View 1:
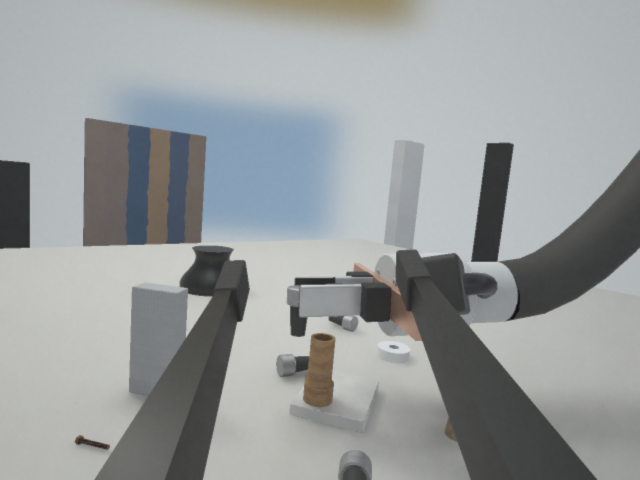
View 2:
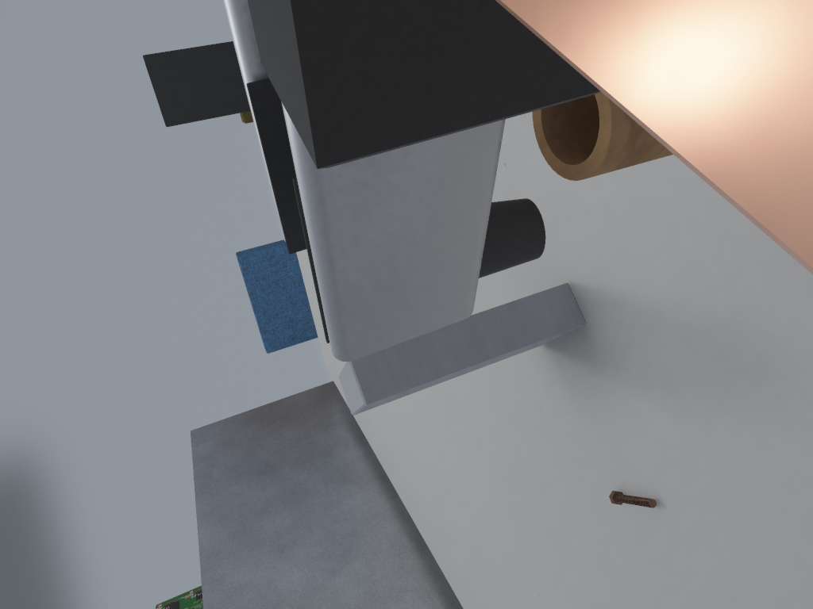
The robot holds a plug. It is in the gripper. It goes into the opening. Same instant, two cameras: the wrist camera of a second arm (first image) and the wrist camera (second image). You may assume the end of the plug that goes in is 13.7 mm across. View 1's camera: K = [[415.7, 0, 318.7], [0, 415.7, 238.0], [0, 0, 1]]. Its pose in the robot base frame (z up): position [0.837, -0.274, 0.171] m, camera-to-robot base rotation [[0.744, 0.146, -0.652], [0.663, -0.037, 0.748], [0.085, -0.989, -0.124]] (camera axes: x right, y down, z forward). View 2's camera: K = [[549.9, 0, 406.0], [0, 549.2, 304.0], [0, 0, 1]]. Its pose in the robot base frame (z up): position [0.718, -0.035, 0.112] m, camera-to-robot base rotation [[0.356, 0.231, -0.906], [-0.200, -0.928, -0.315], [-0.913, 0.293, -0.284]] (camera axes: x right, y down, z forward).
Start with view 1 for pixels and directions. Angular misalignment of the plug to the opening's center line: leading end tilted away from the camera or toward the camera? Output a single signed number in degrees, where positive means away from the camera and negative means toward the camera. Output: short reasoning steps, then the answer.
If it were straight, the plug would be seen about 70° from end-on
It's seen about 75° from end-on
Its tail end leans 75 - 70 = 5° away from the camera, so its leading end points toward the camera
Answer: -5
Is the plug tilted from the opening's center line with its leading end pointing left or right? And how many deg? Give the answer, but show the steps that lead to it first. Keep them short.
Leading end at [297, 334]
10 mm back along its center line: [298, 321]
If it were straight, that would be at [298, 321]
The difference has a component of 0.4 px left
At about 1.36 px/mm, that's 0.4 / 1.36 = 0.3 mm
Its tail end leans asin(0.3 / 10) = 2° that way, so its leading end points right
Answer: 2° right
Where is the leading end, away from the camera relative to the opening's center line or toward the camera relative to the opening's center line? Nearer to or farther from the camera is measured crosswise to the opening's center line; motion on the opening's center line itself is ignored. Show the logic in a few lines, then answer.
View 1: leading end at [297, 334], opening at [323, 337]
View 2: leading end at [529, 229], opening at [568, 118]
Let g be the gap along the axis, d the offset away from view 1's camera, and s the offset to the right in view 1
s ≈ -19.1 mm
In view 1 it looks 0.1 mm out along the axis: 0.94 g + 0.35 d + 0.01 s = 0.1
In view 2 it looks 16.7 mm across the axis (down is positive): -0.8 d - 0.6 s = 16.7
Solving: g = 2.7 mm, d = -6.5 mm
Answer: Toward
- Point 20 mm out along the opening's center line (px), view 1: [325, 311]
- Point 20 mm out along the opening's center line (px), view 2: [449, 146]
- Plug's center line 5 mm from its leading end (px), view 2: [503, 234]
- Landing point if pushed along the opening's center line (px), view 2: [543, 225]
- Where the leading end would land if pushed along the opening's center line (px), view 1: [297, 338]
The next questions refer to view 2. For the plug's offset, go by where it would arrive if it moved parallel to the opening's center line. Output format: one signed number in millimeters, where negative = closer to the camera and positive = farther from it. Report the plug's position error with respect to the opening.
13.0
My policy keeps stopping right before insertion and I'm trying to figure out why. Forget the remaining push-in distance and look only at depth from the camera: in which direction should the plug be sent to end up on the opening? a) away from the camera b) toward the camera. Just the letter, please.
b
